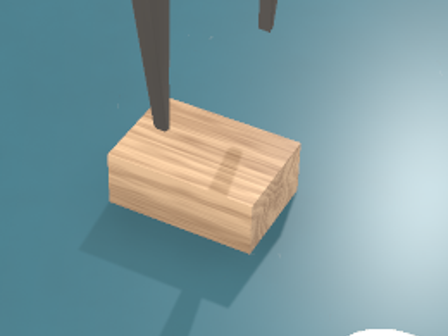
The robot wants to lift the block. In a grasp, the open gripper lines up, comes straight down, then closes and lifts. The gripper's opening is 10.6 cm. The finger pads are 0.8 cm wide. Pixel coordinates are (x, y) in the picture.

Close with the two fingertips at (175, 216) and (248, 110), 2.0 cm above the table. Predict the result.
It's held firmly, and lifts cleanly.
